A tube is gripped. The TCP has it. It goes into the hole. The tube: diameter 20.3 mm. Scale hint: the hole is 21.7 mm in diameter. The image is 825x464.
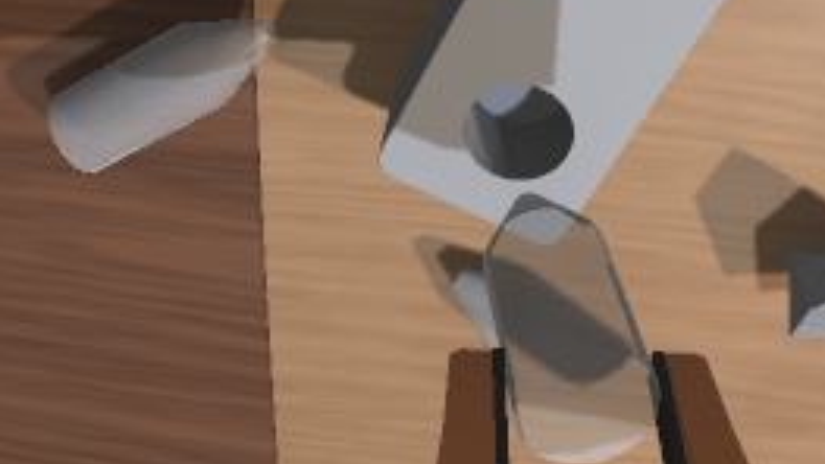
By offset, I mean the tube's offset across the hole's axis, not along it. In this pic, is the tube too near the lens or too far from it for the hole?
Too near
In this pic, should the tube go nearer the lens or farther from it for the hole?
Farther
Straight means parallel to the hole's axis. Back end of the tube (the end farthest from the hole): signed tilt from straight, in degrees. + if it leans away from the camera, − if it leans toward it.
-2°
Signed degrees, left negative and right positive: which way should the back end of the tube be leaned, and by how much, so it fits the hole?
-10°
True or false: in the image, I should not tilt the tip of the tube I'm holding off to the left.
True
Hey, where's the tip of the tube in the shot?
(528, 205)
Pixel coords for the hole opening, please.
(518, 133)
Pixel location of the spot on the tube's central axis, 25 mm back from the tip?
(552, 286)
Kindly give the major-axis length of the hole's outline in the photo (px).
111
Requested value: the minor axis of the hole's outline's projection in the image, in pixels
96
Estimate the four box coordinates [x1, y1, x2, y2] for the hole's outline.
[463, 84, 573, 180]
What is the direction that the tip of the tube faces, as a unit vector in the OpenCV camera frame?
[-0.09, -0.61, 0.78]
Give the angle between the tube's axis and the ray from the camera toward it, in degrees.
32
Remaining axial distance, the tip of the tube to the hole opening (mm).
31 mm
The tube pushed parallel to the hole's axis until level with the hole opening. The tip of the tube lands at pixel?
(531, 120)
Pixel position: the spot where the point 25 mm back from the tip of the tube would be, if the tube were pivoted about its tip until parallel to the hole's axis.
(524, 291)
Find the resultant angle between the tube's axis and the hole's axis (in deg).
10
